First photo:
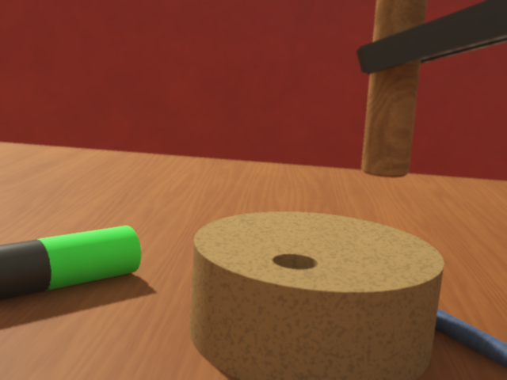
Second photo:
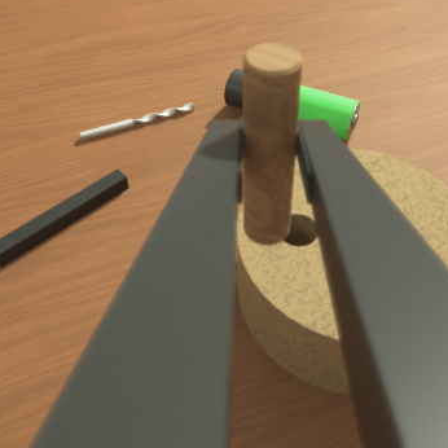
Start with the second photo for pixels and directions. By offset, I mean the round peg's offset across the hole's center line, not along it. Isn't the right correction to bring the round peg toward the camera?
No
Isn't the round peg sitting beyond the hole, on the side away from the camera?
No
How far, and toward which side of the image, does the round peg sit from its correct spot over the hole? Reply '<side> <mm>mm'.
left 9.8mm
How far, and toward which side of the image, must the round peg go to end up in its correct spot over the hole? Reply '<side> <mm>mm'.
right 9.8mm
